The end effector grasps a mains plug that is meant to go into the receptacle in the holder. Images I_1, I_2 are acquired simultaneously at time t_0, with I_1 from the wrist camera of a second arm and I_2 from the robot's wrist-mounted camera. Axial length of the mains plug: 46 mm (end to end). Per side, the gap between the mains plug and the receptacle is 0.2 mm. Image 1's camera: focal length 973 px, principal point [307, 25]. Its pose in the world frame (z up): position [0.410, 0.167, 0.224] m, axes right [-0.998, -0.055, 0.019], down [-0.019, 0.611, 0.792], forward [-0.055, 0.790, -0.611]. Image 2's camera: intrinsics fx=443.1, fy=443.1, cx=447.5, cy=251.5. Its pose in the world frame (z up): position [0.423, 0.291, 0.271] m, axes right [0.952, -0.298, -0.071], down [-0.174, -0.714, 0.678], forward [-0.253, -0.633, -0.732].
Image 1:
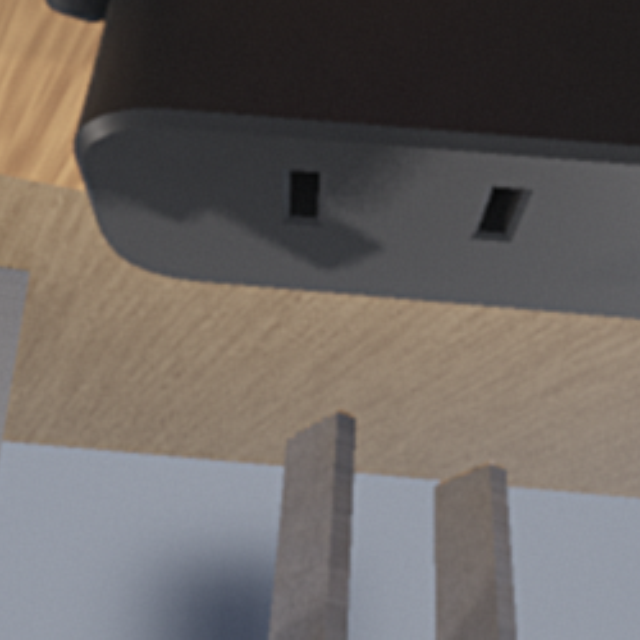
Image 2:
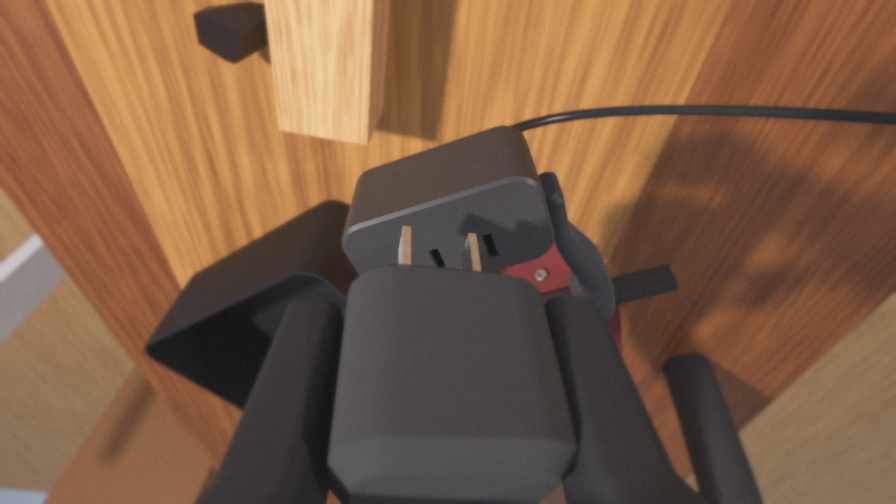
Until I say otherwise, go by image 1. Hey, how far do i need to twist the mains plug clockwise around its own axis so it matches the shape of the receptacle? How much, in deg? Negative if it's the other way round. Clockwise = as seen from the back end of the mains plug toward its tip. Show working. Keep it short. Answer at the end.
Across its tip, its midline runs from [311, 420] to [476, 475]
Matched to the receptacle, that would run from [295, 440] to [499, 458]
So it's rolled about 31° clockwise
Answer: -31
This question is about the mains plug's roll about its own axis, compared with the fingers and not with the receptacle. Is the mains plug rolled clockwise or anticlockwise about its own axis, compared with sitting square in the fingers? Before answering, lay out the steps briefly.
Across its tip, its midline runs from [311, 420] to [476, 475]
Square in the fingers, that would run from [301, 427] to [488, 469]
So it's rolled about 12° clockwise
Answer: clockwise
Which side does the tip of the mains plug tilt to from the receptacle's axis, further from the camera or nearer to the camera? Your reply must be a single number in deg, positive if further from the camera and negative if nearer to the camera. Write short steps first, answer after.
If it were straight, the mains plug would be seen about 76° from end-on
It's seen about 69° from end-on
Its back end leans 76 - 69 = 7° nearer to the camera, so its tip points further from the camera
Answer: 7
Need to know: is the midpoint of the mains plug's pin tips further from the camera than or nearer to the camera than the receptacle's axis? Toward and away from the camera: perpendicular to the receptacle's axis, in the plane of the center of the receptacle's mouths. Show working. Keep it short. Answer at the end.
Image 1: tip at [397, 449], receptacle at [401, 207]
Image 2: tip at [436, 239], receptacle at [463, 253]
Let g be the gap along the axis, d the offset away from image 1's camera, and s the offset to the right in image 1
s ≈ 0.1 mm
In image 1 it looks 16.5 mm out along the axis: 0.89 g + 0.45 d = 16.5
In image 2 it looks -3.1 mm out along the axis: 0.65 g - 0.71 d + 0.26 s = -3.1
Solving: g = 11.2 mm, d = 14.6 mm
Answer: further
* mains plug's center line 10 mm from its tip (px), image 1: [395, 612]
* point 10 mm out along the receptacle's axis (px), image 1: [397, 362]
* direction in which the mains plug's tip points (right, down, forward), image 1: [0.08, -0.72, 0.69]
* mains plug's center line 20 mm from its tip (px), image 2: [441, 326]
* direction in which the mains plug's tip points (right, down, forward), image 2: [-0.06, -0.73, 0.68]
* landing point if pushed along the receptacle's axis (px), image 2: [436, 207]
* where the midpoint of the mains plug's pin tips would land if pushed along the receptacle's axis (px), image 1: [400, 296]
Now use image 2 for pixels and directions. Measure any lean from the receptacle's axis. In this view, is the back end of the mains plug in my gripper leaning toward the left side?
No
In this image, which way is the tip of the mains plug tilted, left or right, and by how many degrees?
Left, 2 degrees
